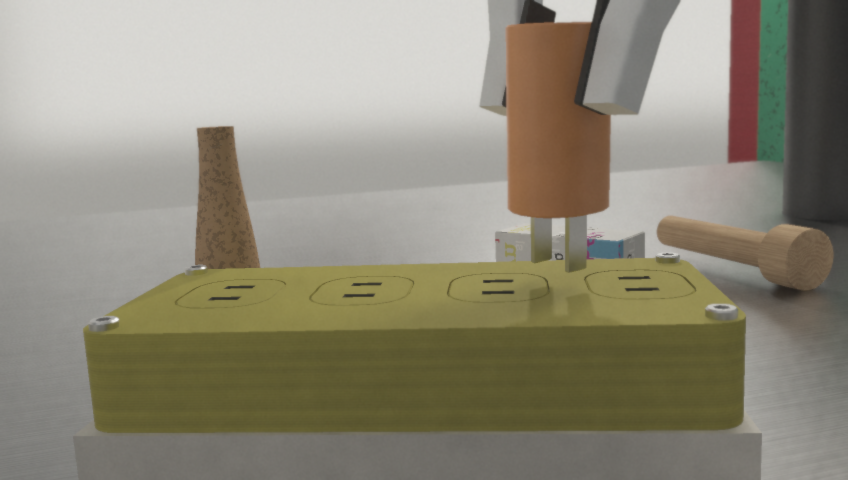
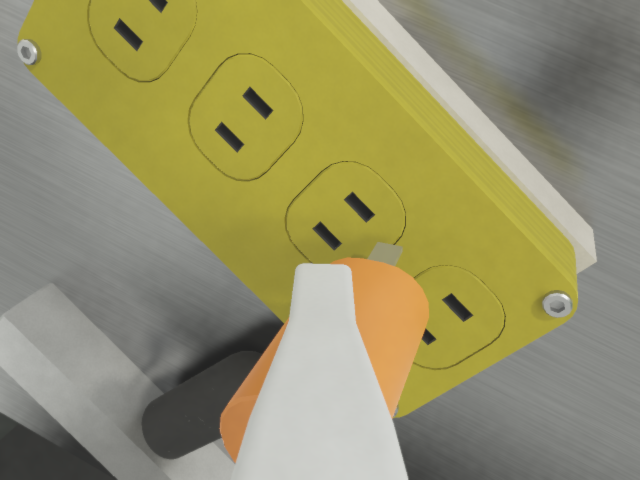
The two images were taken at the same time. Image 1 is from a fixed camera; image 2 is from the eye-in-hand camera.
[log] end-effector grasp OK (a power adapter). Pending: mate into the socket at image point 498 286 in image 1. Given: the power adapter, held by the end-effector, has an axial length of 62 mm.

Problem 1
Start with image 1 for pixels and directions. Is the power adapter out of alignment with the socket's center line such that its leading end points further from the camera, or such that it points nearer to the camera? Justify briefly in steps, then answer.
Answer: If it were straight, the power adapter would be seen about 78° from end-on
It's seen about 75° from end-on
Its back end leans 78 - 75 = 3° nearer to the camera, so its leading end points further from the camera
Final answer: Further

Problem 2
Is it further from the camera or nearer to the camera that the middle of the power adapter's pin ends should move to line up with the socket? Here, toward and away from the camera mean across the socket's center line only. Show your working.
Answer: Image 1: leading end at x=558, y=265, socket at x=498, y=286
Image 2: leading end at x=388, y=268, socket at x=342, y=222
Let g be the gap along the axis, d the offset away from image 1's camera, and s the offset to the right in image 1
s ≈ 15.7 mm
In image 1 it looks 5.0 mm out along the axis: 0.97 g + 0.23 d - 0.01 s = 5.0
In image 2 it looks 2.2 mm out along the axis: 0.5 g - 0.85 d + 0.16 s = 2.2
Solving: g = 4.6 mm, d = 3.1 mm
Final answer: Nearer

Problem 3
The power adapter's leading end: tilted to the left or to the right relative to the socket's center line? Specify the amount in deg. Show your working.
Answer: Leading end at x=558, y=265
50 mm back along its center line: x=558, y=71
If it were straight, that would be at x=554, y=71
The difference has a component of 3.7 px to the right
At about 4.05 px/mm, that's 3.7 / 4.05 = 0.9 mm
Its back end leans asin(0.9 / 50) = 1° that way, so its leading end points to the left
Final answer: Left, 1°

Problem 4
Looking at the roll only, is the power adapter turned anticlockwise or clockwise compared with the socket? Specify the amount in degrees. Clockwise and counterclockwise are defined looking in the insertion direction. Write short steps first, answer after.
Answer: Across its leading end, its midline runs from x=549, y=268 to x=566, y=263
Matched to the socket, that would run from x=546, y=266 to x=570, y=265
So it's rolled about 40° anticlockwise
Final answer: Anticlockwise, 40°
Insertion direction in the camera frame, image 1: [0.05, 0.98, 0.17]
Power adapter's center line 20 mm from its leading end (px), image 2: x=364, y=313
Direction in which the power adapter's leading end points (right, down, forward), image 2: [0.36, -0.46, 0.81]
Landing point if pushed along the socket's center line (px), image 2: x=392, y=259
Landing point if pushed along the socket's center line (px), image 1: x=558, y=282
